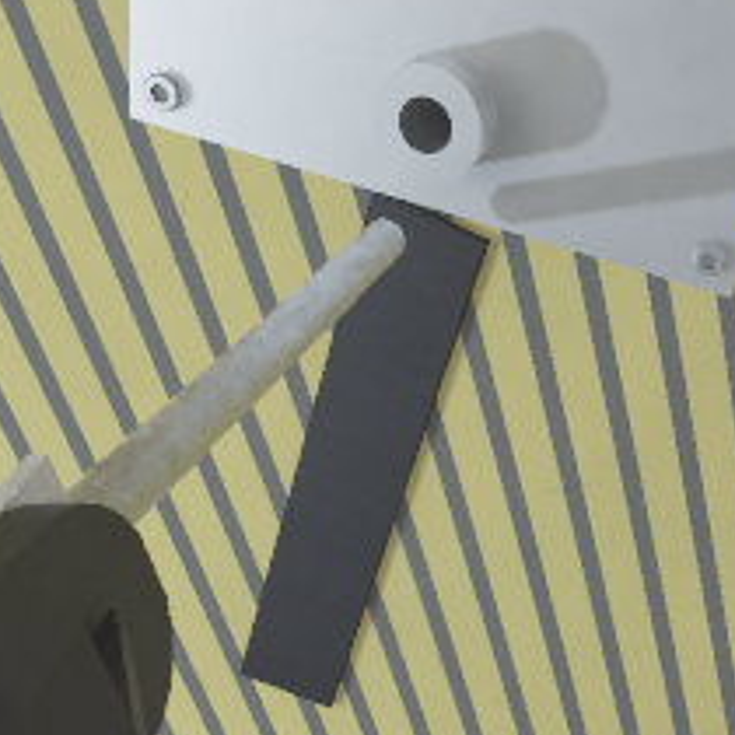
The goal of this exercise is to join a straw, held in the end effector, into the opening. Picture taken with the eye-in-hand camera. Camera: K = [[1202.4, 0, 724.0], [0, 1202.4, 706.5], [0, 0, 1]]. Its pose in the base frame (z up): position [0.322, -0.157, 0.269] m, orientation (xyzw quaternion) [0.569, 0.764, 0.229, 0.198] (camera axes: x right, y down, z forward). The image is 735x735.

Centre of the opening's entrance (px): (425, 125)
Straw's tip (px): (385, 239)
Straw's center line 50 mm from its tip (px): (279, 340)
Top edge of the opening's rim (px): (421, 95)
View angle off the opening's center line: 18°
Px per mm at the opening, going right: 6.5
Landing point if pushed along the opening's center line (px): (386, 239)
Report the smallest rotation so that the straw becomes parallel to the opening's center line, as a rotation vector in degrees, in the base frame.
[0, 0, 0]
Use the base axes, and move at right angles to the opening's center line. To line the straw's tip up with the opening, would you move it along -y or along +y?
+y
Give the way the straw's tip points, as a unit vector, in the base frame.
[0.00, 0.00, -1.00]
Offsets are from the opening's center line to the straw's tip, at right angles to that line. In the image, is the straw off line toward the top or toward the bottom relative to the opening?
Toward the bottom
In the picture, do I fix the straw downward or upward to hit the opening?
Fix it upward in the picture.
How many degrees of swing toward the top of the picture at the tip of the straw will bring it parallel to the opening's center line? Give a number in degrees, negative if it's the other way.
0
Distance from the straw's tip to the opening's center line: 19.0 mm
